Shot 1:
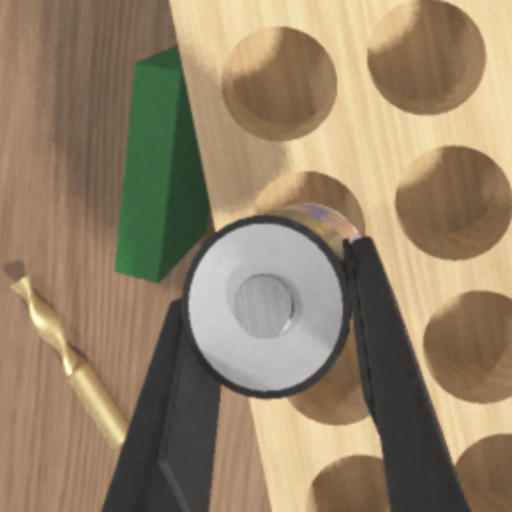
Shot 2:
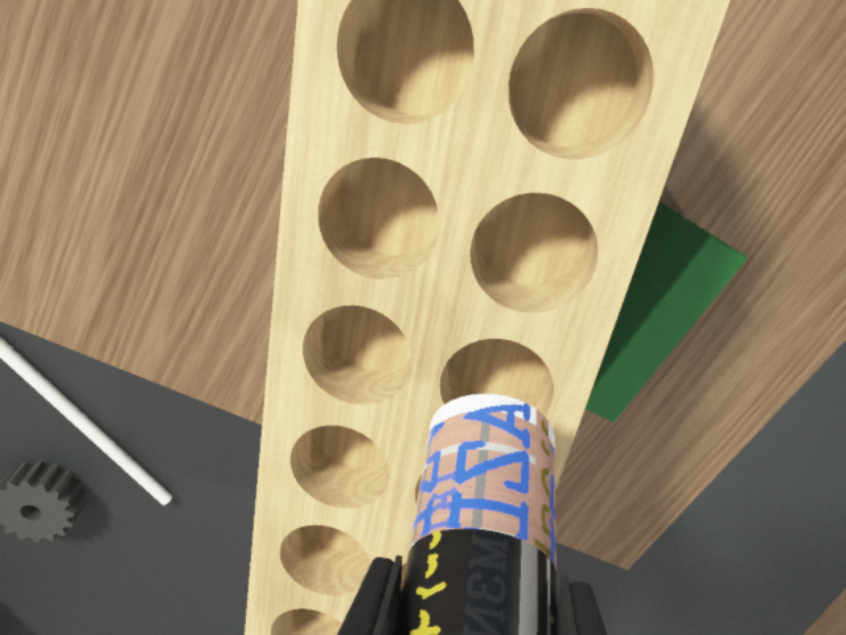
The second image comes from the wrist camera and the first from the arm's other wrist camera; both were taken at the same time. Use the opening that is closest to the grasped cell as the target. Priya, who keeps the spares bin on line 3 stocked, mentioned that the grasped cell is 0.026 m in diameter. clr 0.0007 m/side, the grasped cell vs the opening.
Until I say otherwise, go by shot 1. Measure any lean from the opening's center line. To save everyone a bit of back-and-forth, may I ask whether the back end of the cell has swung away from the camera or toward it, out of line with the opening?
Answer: Toward
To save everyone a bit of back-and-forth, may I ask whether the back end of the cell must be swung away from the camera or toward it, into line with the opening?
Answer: Away
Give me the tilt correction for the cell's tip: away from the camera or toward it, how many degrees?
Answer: Toward the camera, 16°
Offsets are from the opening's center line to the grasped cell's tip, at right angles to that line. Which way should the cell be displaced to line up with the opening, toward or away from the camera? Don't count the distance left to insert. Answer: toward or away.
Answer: toward
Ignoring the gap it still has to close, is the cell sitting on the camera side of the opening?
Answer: No
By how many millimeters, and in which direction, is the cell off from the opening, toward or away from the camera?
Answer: 0.8 mm away from the camera
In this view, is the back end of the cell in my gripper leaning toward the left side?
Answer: Yes
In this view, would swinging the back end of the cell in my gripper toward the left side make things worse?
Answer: Yes
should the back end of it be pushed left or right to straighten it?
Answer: right
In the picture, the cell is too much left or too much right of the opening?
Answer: Too much right
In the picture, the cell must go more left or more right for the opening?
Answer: More left
